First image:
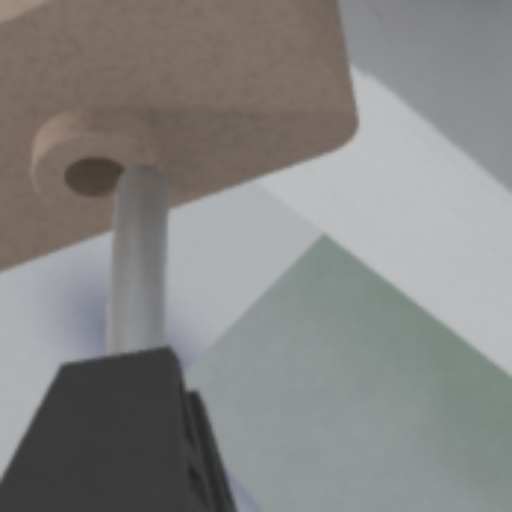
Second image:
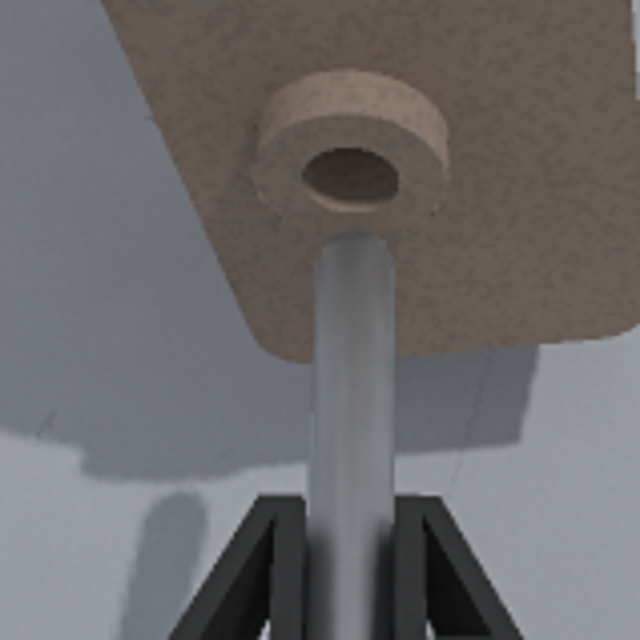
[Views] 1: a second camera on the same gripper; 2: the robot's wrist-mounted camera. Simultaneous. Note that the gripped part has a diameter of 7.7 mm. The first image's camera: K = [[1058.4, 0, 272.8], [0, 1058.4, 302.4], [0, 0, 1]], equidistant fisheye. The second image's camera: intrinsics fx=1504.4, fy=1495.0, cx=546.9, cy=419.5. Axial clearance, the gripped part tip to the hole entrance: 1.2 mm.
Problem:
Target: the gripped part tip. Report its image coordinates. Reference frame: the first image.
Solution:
(143, 171)
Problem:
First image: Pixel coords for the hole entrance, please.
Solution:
(96, 177)
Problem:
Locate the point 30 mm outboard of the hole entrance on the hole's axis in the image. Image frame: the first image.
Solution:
(92, 354)
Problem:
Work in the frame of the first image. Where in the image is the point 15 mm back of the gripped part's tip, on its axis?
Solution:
(139, 255)
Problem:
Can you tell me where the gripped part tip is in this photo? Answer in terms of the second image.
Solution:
(355, 240)
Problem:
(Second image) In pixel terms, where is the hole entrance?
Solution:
(351, 181)
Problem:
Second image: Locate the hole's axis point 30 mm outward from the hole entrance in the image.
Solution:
(340, 439)
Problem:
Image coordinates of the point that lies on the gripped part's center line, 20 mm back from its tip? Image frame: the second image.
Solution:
(352, 398)
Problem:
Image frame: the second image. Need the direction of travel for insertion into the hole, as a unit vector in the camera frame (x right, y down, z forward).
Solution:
[-0.04, -0.84, 0.54]
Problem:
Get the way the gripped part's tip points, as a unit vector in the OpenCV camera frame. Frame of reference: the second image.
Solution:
[-0.06, -0.82, 0.58]
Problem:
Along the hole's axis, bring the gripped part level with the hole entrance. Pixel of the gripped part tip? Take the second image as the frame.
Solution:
(355, 231)
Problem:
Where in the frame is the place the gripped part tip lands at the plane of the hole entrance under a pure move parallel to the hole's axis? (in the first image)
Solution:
(143, 164)
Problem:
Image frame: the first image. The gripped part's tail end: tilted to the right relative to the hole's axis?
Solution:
no
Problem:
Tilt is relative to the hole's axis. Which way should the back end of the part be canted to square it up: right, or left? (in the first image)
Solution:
It should be canted right.
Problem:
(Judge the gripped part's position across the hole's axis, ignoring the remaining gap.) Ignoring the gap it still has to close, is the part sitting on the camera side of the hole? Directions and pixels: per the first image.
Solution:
Yes
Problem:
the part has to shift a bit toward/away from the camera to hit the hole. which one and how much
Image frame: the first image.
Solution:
away, 3 mm
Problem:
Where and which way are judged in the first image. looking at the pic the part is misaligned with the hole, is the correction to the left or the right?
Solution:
to the left
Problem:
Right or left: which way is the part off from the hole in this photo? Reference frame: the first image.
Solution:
It's off to the right.
